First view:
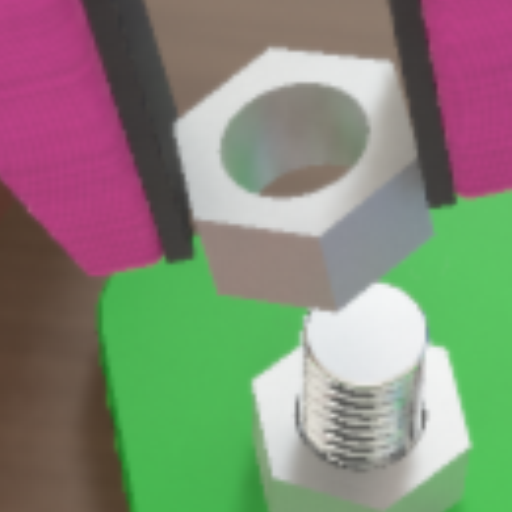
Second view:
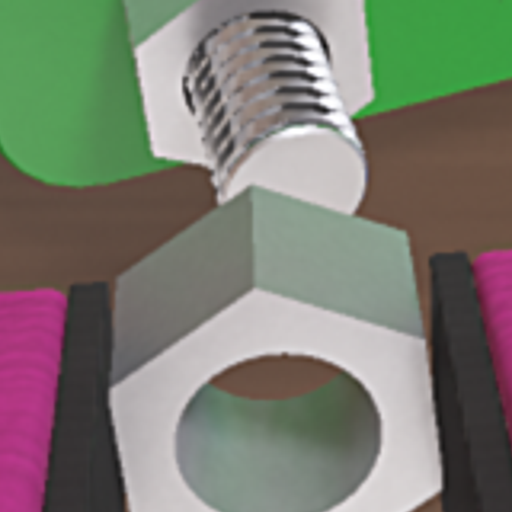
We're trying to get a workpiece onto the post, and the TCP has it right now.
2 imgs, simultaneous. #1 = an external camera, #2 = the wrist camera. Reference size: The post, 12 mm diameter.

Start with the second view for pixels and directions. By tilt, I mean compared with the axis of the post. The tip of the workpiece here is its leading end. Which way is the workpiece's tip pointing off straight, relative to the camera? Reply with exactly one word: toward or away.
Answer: away

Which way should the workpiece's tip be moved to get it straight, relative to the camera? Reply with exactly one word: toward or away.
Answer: toward

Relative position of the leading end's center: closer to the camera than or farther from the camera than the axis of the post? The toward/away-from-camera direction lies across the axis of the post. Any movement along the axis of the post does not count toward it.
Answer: Closer

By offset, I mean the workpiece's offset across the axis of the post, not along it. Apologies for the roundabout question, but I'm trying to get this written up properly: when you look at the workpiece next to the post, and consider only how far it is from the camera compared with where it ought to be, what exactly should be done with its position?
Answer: Move it farther from the camera

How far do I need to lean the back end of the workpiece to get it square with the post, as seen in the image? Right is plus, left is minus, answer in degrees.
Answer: 9°
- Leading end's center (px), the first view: (314, 220)
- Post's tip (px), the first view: (366, 331)
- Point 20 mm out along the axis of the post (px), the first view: (376, 198)
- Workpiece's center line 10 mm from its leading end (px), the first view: (294, 141)
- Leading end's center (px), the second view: (272, 321)
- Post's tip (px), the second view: (296, 191)
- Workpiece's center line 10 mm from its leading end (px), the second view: (278, 437)
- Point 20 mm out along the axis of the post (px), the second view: (366, 406)
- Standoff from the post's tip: 14.1 mm
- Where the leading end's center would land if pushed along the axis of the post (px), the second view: (232, 176)
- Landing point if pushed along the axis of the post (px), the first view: (310, 312)
